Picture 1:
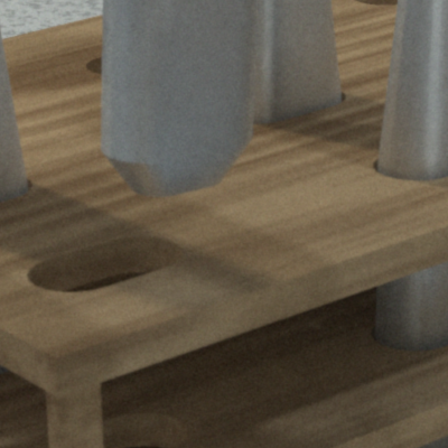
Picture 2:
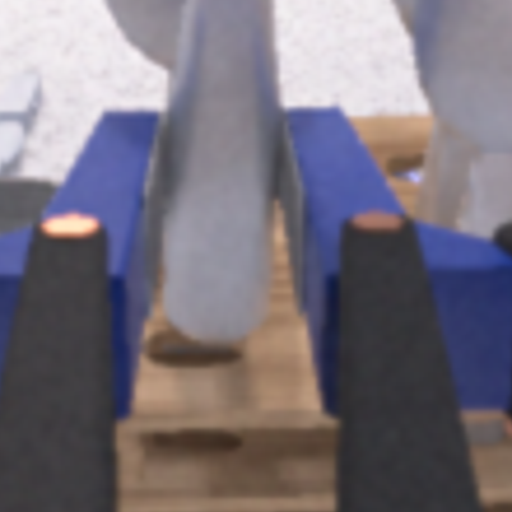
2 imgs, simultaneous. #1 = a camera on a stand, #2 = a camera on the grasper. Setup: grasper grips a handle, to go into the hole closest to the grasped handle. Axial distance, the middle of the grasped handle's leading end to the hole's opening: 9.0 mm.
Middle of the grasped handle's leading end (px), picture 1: (176, 183)
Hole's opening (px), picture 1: (106, 263)
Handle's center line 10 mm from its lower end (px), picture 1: (179, 79)
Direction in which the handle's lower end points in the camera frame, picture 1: [0.01, 0.93, 0.37]
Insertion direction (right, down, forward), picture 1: [0.06, 0.92, 0.38]
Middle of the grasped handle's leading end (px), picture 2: (215, 330)
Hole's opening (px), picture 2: (193, 347)
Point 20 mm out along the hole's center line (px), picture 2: (190, 243)
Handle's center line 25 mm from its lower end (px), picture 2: (222, 190)
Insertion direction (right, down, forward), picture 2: [0.03, 0.88, 0.48]
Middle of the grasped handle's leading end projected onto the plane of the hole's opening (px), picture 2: (216, 375)
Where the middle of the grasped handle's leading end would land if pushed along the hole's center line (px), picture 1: (178, 274)
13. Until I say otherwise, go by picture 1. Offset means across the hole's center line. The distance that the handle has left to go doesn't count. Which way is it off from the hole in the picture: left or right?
Right
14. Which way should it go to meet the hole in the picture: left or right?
Left
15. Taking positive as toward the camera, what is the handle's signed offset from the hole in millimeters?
+3 mm
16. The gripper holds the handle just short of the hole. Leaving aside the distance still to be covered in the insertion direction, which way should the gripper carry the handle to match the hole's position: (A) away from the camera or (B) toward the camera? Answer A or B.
A
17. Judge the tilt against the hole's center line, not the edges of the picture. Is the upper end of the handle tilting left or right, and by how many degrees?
Right, 3 degrees
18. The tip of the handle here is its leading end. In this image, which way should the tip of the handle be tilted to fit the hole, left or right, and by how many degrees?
Right, 3 degrees
